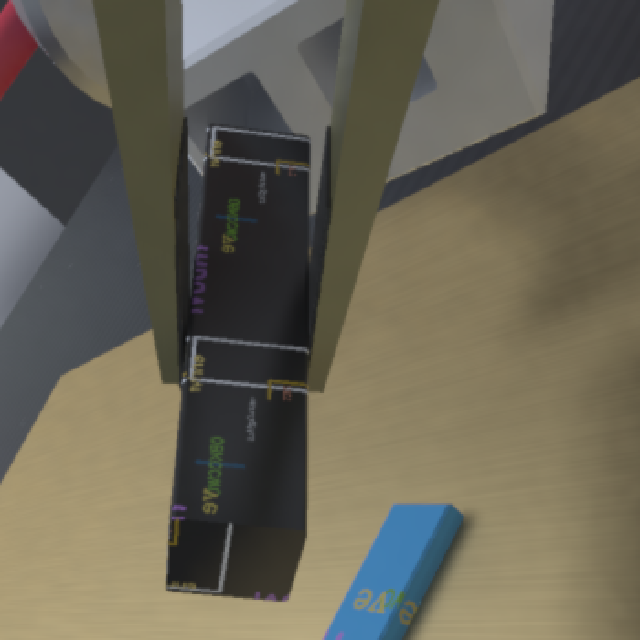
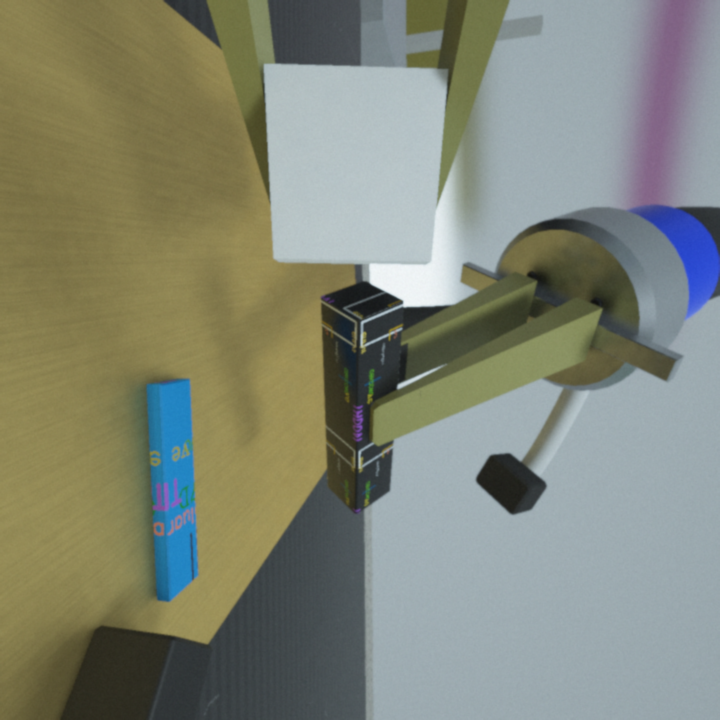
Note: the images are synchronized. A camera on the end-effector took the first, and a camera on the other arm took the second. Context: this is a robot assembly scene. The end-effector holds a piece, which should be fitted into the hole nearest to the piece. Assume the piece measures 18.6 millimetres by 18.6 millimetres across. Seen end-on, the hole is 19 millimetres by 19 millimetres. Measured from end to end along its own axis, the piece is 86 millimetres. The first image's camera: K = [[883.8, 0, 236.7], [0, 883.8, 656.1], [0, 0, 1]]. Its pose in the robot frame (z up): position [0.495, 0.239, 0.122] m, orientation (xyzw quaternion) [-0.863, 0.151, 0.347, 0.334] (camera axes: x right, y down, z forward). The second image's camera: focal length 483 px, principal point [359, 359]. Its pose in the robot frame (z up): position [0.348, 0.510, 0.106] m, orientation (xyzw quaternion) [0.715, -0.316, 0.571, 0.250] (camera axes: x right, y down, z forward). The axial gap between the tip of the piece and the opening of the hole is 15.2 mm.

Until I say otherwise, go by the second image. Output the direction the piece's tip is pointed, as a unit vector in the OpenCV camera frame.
[0.01, -0.82, -0.57]

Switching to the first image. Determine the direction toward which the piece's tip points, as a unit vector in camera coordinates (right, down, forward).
[0.04, -0.89, 0.46]

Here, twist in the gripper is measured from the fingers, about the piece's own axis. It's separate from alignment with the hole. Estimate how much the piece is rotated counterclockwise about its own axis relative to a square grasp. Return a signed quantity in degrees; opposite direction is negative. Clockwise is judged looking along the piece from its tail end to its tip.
-3.7

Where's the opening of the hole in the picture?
[240, 134]

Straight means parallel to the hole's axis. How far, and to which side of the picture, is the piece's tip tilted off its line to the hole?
6.2° to the left

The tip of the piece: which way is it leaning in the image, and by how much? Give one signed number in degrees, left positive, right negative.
6.2°

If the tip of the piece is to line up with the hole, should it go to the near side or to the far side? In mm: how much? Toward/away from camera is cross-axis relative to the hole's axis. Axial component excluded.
far side, 4.4 mm

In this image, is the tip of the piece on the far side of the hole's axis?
no

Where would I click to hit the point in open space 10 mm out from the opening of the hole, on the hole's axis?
[231, 171]

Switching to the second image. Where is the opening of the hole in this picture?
[364, 253]

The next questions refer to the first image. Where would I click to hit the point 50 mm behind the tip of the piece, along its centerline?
[242, 376]

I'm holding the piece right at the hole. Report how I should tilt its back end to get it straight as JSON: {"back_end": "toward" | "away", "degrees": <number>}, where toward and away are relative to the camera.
{"back_end": "away", "degrees": 7.6}

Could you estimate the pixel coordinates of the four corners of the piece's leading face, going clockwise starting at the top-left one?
[207, 122], [311, 136], [295, 228], [200, 217]

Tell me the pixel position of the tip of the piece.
[253, 178]

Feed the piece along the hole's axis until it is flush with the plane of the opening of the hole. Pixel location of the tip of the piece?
[266, 121]

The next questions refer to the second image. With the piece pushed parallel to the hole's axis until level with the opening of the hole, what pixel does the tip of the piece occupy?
[363, 248]

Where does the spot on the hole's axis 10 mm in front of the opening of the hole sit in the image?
[363, 288]

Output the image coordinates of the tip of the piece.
[362, 298]

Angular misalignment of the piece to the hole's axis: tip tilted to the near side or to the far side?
near side
